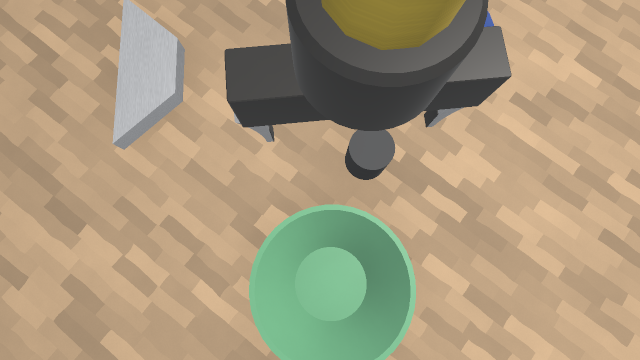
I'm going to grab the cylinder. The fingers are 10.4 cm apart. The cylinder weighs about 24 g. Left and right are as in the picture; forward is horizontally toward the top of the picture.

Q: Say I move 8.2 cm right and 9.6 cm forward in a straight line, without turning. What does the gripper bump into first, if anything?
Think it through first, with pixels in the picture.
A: Path of the gripper's tip: (349, 128) to (459, 4)
Height above the table: 3.2 cm to 3.2 cm
Nothing is in the way.
Answer: Nothing
